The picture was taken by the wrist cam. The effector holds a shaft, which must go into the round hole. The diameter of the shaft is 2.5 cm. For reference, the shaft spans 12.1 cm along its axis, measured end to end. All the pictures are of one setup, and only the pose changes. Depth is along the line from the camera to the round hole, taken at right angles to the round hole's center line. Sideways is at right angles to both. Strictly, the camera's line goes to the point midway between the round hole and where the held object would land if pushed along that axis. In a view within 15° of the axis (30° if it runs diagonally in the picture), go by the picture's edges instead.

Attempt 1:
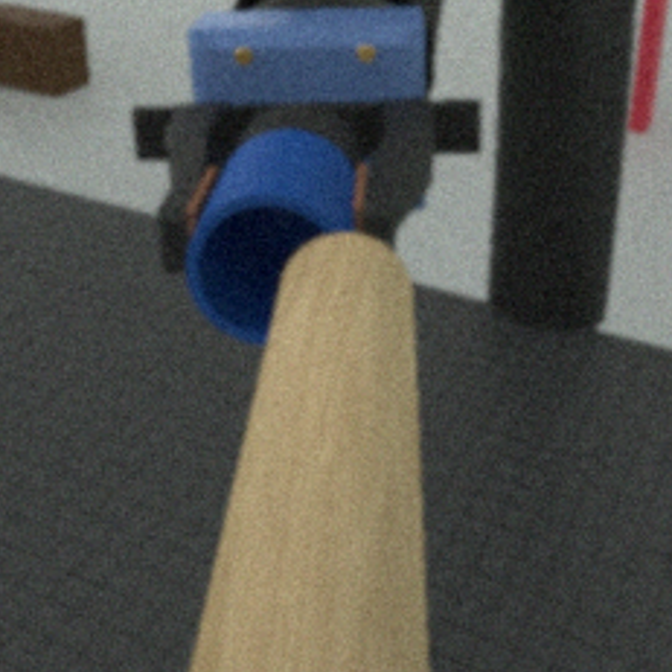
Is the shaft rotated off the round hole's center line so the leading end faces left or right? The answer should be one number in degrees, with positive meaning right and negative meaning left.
0

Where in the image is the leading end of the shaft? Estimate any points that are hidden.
[346, 293]

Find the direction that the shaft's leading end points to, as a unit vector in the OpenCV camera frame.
[-0.01, -0.31, 0.95]

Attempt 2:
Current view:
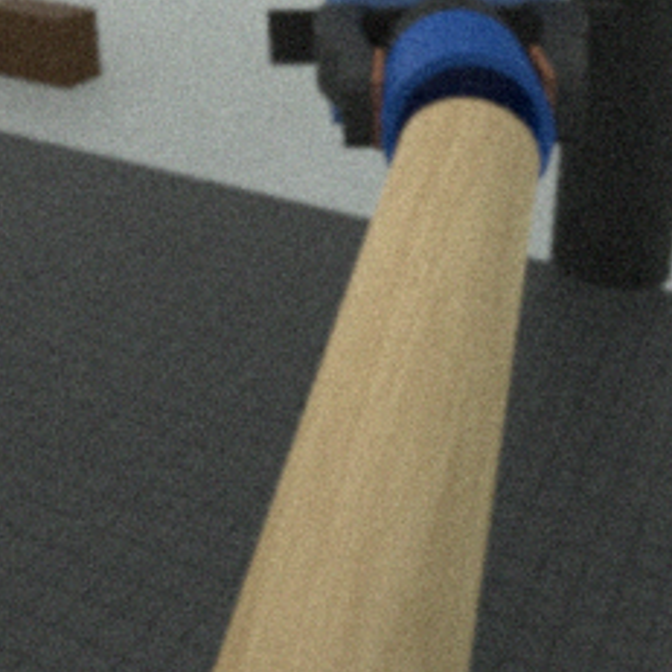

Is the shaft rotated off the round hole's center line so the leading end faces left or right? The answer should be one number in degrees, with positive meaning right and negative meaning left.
14

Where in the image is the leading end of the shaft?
[468, 159]

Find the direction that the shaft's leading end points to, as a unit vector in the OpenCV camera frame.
[0.19, -0.55, 0.82]

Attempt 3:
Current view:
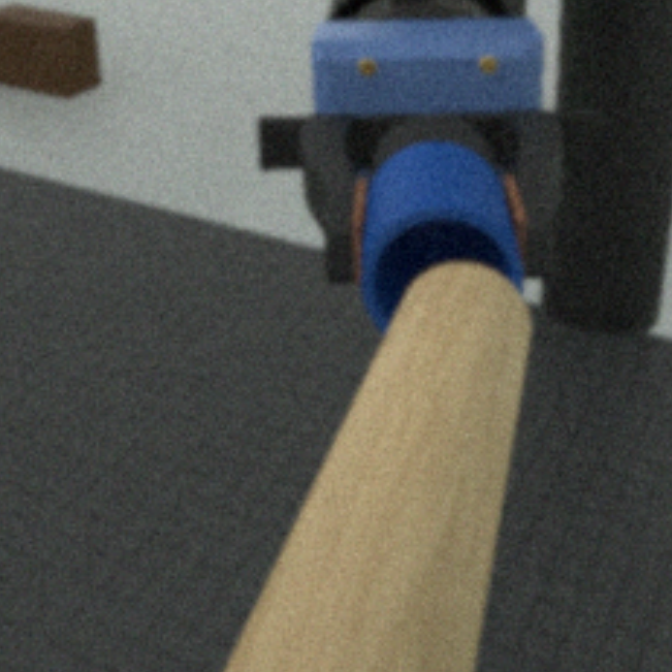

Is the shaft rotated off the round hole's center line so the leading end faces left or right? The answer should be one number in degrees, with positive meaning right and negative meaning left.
11

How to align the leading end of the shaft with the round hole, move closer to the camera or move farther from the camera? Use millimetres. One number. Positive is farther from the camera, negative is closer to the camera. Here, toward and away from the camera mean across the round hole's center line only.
-3

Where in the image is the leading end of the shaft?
[464, 324]

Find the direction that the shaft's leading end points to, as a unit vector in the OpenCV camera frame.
[0.19, -0.25, 0.95]

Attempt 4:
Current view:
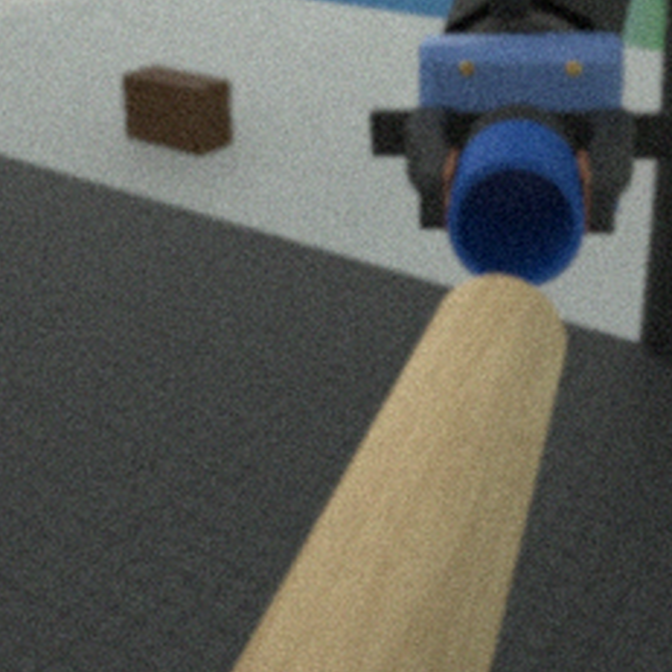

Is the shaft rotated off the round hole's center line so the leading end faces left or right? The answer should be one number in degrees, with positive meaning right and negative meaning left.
8

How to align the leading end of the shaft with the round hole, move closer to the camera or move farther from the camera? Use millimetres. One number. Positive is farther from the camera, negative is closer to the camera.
-5

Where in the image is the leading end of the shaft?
[499, 337]

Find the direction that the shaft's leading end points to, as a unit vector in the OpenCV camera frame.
[0.25, -0.23, 0.94]

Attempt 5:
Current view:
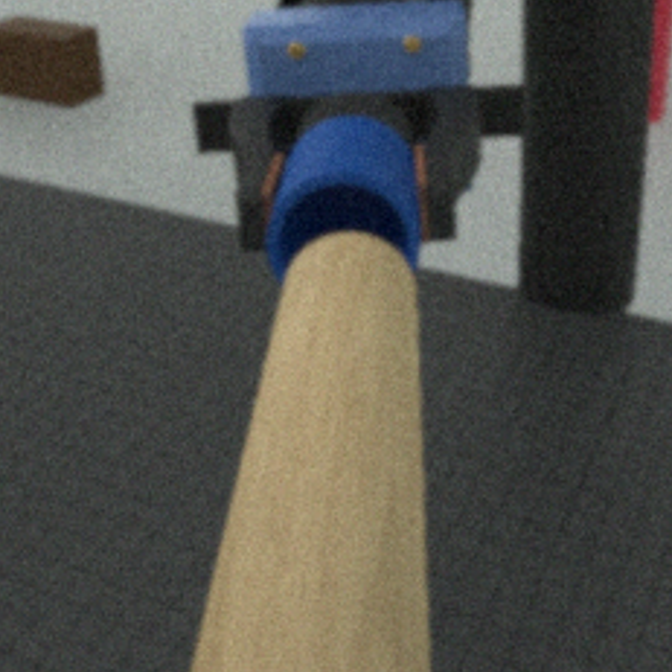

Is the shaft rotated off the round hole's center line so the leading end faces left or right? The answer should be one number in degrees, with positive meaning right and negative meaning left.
0

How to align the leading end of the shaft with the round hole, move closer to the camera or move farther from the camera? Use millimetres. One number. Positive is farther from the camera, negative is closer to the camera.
1

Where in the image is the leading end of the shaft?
[350, 293]

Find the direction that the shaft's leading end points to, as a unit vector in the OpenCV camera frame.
[-0.01, -0.31, 0.95]

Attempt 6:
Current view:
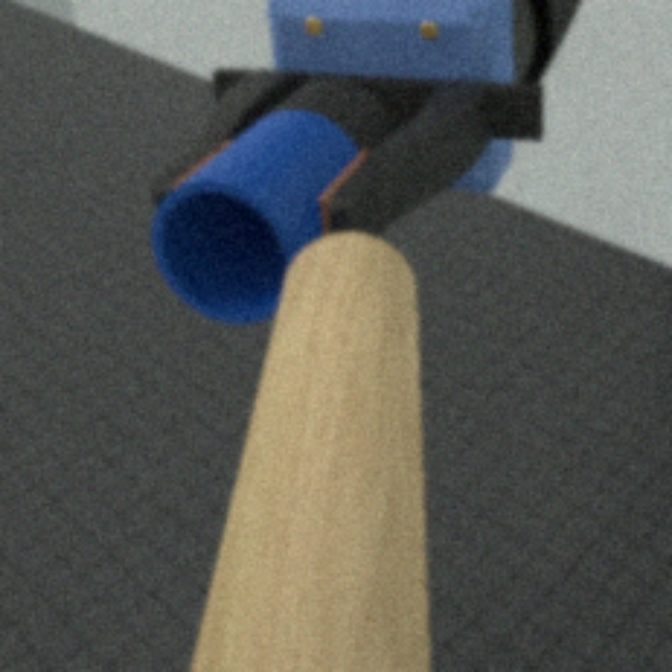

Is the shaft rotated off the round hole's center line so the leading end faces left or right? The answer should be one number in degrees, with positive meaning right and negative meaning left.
-11

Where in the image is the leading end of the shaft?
[350, 293]

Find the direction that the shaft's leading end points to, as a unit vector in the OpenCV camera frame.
[-0.01, -0.31, 0.95]

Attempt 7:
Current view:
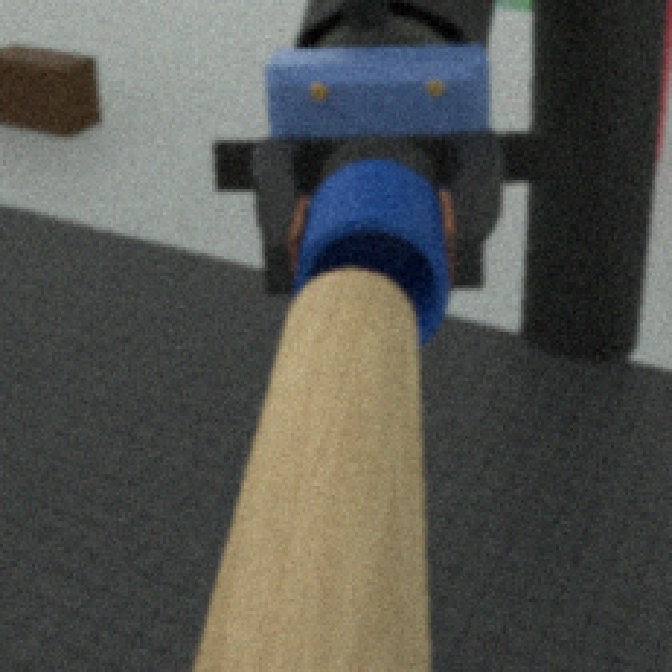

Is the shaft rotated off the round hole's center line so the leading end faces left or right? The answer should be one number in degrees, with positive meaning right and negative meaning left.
0

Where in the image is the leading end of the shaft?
[351, 330]

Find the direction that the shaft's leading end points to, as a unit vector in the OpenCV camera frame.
[-0.01, -0.24, 0.97]

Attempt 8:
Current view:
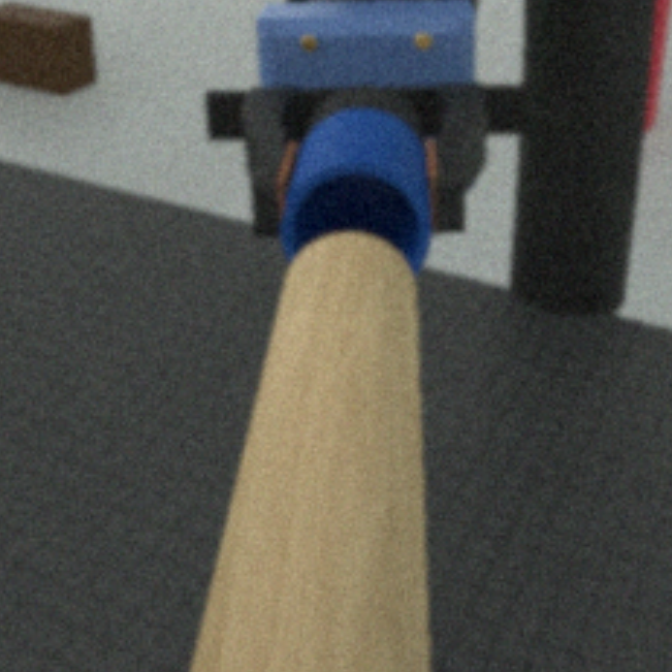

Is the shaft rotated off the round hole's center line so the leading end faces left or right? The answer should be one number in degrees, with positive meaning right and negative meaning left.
0

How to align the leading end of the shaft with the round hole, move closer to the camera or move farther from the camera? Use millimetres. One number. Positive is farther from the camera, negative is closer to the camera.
0

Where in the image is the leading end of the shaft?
[350, 293]

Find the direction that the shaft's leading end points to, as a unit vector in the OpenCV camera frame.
[-0.01, -0.31, 0.95]
